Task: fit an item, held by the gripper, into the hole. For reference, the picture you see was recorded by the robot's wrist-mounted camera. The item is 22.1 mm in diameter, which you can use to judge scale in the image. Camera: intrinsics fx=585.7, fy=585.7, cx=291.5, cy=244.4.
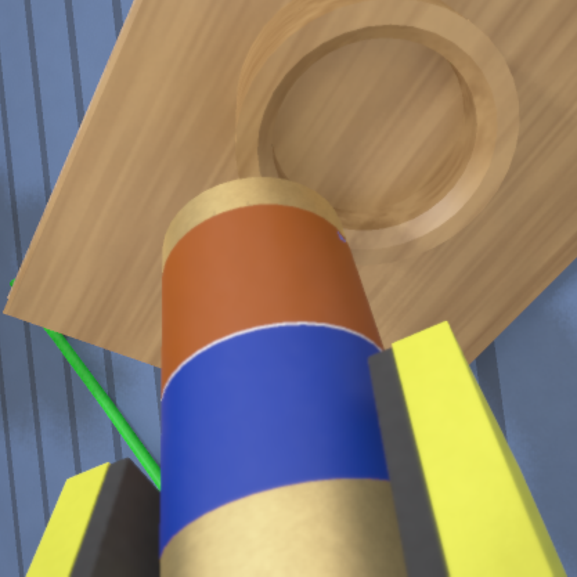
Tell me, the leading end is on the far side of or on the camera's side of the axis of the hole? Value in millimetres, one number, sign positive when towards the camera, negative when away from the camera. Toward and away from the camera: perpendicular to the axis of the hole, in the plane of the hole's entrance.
-7.6
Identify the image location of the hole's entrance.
(377, 149)
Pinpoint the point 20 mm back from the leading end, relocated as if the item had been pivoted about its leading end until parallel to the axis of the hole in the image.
(256, 353)
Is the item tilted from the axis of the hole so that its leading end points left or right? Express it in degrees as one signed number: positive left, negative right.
3
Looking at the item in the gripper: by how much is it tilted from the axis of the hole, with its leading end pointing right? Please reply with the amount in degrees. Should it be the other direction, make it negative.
-3
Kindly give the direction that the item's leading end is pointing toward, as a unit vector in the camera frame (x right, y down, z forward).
[-0.16, -0.67, 0.73]
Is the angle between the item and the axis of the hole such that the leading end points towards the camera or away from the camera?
towards
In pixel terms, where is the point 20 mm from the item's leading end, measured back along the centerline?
(274, 372)
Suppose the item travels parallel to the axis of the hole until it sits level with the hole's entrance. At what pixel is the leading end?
(252, 231)
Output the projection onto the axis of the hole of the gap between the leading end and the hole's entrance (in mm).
2.2
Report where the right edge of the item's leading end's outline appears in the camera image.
(323, 222)
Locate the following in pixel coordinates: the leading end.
(253, 240)
